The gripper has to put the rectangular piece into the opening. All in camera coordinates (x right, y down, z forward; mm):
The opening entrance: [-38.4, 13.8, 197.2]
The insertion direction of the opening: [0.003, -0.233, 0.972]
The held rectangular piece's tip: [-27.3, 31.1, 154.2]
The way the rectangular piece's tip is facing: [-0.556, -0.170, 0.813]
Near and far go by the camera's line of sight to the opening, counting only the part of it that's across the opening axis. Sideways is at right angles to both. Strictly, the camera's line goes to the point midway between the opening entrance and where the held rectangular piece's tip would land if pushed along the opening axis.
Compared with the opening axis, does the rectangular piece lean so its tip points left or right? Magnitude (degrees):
left, 29°

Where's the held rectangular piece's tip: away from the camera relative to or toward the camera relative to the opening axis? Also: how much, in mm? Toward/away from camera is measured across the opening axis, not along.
away, 1 mm

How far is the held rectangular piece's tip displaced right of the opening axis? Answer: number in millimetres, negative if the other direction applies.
13

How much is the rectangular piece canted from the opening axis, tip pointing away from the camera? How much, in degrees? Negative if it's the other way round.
19
